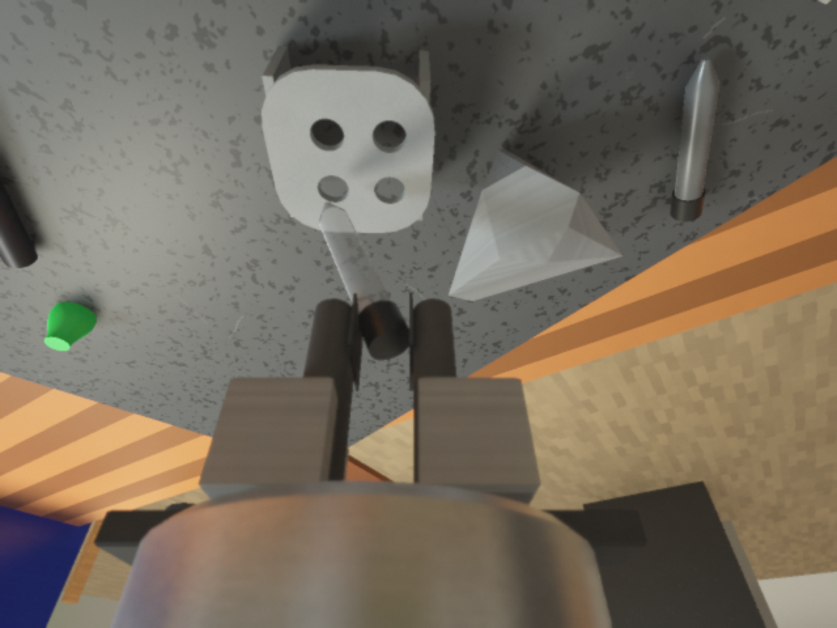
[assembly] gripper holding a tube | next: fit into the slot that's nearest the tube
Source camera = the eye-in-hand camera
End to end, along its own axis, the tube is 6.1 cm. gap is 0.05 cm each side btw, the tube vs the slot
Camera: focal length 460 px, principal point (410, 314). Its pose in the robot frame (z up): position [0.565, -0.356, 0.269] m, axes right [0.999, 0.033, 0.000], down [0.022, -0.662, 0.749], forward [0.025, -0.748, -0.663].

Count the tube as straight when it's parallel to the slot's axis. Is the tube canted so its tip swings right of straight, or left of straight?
Left

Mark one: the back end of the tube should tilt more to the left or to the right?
left

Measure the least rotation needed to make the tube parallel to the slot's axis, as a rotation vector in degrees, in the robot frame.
[1, -21, 0]

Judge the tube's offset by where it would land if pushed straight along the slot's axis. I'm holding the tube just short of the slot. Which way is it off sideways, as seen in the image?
Left.

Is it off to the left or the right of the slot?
left

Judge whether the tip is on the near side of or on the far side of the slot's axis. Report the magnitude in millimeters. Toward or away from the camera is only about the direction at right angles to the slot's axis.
far side, 0.5 mm

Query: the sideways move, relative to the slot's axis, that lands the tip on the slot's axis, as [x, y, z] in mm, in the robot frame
[1.1, 0.2, 0.0]

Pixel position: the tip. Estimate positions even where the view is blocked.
(326, 205)

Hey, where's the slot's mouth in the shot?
(333, 189)

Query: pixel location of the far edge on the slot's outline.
(330, 202)

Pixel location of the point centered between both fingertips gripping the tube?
(384, 319)

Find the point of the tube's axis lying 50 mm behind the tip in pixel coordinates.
(376, 311)

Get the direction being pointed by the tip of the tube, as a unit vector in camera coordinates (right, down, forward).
[-0.37, -0.70, 0.62]

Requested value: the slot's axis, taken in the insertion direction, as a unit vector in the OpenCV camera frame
[0.00, -0.75, 0.66]

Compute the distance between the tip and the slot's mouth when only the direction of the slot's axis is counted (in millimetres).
8.8 mm

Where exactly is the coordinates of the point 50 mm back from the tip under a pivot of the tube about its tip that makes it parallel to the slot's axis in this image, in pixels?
(303, 321)

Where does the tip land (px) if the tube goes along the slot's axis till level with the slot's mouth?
(330, 189)

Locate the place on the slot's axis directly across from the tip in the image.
(330, 204)
